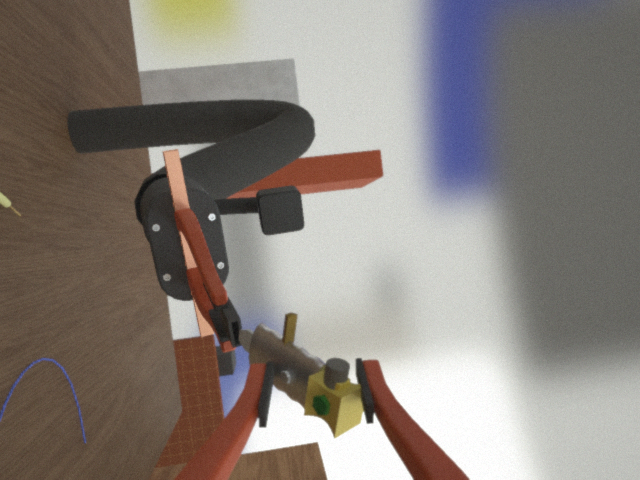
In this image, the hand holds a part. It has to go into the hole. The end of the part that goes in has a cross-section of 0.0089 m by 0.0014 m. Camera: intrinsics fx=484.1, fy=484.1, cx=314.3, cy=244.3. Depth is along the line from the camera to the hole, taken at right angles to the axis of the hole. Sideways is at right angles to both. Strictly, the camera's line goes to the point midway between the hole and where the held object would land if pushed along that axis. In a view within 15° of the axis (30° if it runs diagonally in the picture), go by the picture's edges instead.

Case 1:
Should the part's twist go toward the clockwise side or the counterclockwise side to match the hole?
counterclockwise
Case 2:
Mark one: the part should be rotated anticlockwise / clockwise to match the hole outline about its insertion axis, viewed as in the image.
anticlockwise
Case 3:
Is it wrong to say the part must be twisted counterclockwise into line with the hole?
No
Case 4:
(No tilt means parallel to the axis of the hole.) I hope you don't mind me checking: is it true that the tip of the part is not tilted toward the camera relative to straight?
No
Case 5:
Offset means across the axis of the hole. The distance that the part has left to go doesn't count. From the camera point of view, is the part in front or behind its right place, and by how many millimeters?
In front, 1 mm
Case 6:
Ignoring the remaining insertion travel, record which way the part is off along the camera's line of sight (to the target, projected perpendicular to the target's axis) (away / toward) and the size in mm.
Toward, 1 mm
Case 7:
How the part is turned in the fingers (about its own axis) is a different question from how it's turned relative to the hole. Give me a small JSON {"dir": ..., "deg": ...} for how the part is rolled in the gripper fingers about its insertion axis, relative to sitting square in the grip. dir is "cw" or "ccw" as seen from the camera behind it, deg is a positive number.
{"dir": "cw", "deg": 13}
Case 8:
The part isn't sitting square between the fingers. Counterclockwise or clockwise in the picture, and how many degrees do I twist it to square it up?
Counterclockwise, 13°
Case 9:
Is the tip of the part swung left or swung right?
It's swung left.
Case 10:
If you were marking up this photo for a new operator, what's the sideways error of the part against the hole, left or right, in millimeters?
Right, 1 mm
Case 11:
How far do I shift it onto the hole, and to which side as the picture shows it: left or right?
1 mm to the left
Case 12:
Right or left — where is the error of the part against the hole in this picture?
Right
